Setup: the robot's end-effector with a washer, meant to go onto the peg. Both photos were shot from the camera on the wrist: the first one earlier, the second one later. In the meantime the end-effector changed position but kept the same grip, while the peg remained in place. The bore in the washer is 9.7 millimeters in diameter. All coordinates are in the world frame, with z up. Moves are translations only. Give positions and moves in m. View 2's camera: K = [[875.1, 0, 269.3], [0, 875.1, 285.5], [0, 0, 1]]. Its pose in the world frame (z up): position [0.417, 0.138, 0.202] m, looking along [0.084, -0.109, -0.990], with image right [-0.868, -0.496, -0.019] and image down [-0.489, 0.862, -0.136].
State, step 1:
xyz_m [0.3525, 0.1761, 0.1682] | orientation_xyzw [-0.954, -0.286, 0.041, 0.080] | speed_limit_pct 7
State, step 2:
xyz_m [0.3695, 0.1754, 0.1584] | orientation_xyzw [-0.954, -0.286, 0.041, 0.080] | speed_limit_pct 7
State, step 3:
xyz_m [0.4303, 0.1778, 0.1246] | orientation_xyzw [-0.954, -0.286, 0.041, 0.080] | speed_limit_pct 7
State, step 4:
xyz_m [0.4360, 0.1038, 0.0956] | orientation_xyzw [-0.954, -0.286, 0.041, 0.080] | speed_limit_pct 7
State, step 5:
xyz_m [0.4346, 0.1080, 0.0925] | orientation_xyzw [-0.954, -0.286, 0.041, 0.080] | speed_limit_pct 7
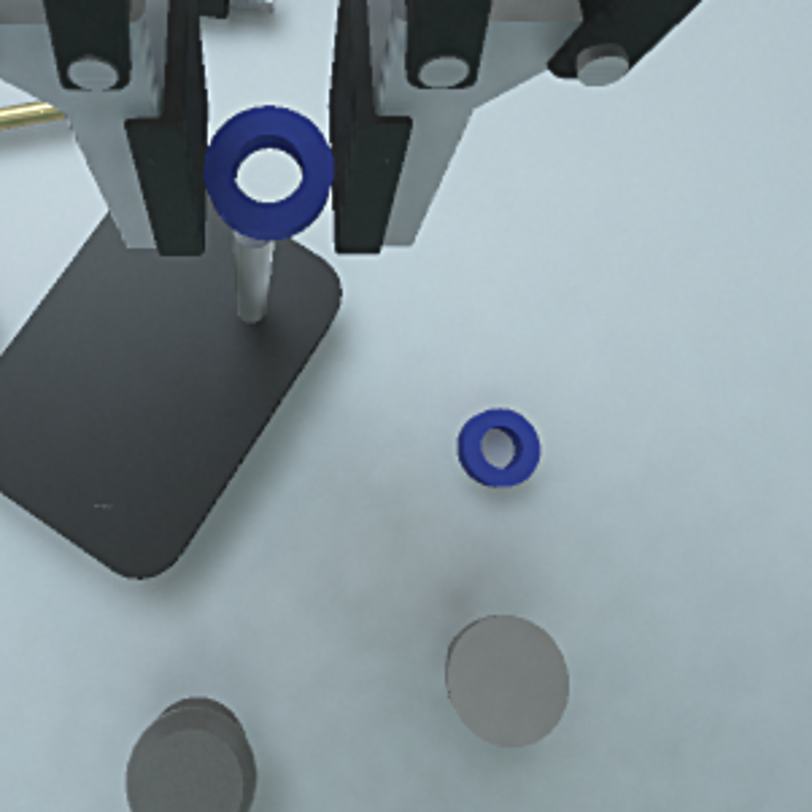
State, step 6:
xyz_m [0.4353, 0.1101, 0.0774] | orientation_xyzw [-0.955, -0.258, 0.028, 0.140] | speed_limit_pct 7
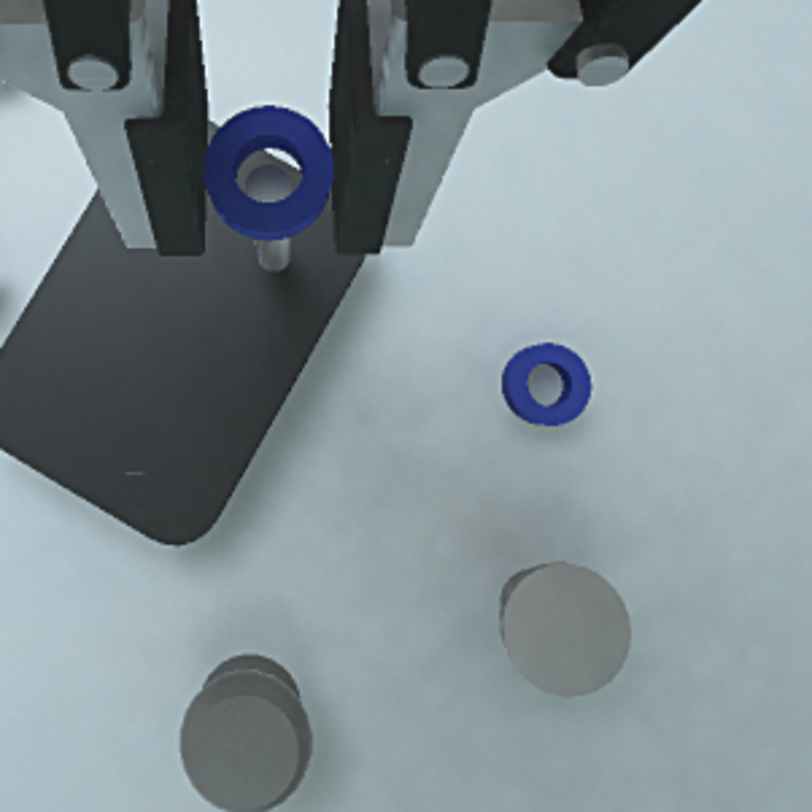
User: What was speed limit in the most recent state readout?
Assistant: 7%
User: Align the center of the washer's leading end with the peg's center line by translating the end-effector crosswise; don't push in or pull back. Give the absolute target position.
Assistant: [0.4351, 0.1108, 0.0774]
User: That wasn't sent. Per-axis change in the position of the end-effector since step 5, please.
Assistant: [0.0007, 0.0021, -0.0151]
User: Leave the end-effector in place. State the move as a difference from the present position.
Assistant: [0.0000, 0.0000, 0.0000]
